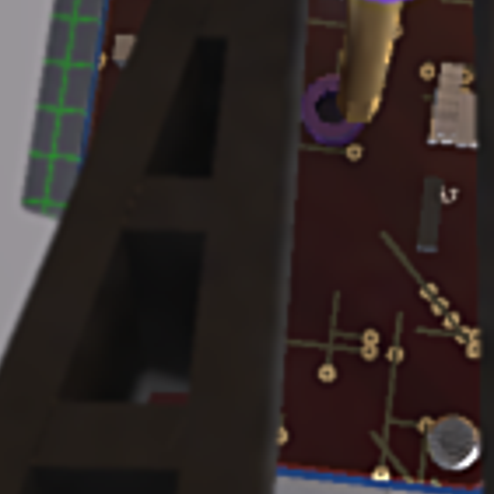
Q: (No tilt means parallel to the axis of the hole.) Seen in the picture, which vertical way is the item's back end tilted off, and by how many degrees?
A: Up, 4°
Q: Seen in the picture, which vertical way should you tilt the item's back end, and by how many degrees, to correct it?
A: Down, 4°
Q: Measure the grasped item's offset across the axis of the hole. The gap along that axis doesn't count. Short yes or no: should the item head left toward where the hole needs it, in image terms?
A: Yes
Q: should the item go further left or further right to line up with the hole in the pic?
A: further left
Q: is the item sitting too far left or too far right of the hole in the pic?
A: too far right
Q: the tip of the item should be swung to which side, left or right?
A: right
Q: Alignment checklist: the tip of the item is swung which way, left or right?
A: left
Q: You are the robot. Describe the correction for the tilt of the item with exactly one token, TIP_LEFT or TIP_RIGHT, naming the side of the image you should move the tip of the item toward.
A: TIP_RIGHT
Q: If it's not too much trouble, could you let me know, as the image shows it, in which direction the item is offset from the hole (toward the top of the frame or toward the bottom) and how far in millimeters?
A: Toward the bottom of the frame, 4.9 mm
